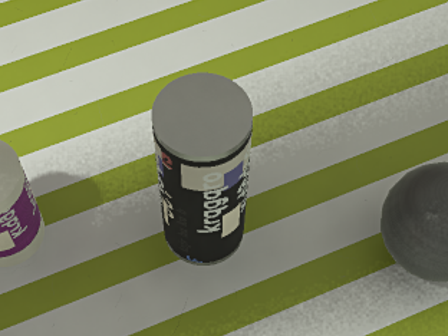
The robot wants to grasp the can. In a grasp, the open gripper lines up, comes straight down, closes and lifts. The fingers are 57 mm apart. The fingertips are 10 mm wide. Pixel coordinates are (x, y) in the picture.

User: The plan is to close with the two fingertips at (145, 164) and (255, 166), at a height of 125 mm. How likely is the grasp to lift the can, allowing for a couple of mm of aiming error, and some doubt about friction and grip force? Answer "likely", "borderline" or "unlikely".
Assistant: unlikely
